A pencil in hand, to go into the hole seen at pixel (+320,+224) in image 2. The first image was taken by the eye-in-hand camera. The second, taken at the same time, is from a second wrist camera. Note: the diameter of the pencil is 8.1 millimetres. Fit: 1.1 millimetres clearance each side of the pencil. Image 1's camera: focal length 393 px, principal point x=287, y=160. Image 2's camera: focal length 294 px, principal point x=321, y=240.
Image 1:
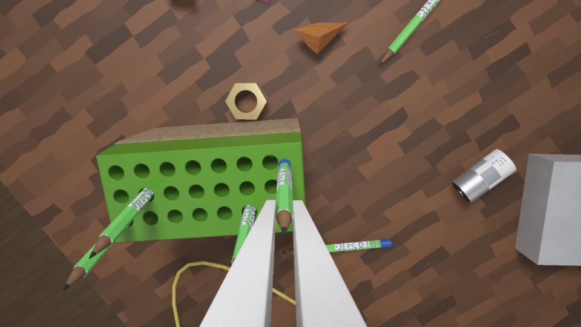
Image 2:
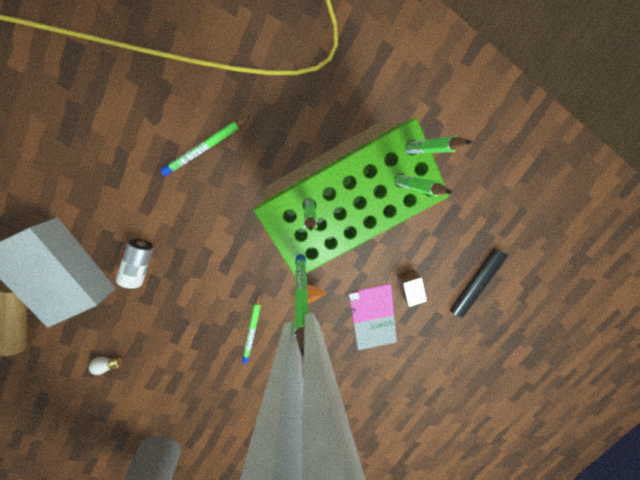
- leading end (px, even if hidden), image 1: x=284, y=164
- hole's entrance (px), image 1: x=246, y=188
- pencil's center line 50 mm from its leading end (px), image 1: x=284, y=187
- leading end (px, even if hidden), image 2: x=300, y=258
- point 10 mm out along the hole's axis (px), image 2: x=320, y=227
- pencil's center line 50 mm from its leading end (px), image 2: x=301, y=289
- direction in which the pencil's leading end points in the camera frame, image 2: [-0.08, -0.32, 0.94]
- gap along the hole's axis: 1.3 mm
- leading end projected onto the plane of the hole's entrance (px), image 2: x=300, y=257
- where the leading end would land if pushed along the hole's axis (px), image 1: x=284, y=163
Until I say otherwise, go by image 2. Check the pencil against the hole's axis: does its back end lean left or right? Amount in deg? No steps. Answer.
right, 1.4 degrees
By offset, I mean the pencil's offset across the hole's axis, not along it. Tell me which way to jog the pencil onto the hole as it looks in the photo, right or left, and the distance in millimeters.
Right, 16.4 millimeters
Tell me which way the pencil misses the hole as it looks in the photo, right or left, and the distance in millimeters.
Left, 16.4 millimeters
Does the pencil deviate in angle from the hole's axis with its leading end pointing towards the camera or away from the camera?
towards
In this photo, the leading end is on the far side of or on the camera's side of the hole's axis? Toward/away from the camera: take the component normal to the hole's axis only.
far side
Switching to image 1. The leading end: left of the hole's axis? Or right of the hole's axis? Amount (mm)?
right, 22.2 mm
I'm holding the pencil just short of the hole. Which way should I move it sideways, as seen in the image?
Left.
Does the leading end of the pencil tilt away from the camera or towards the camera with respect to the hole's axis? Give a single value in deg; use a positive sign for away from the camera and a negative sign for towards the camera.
3.6
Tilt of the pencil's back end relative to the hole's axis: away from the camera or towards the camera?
towards
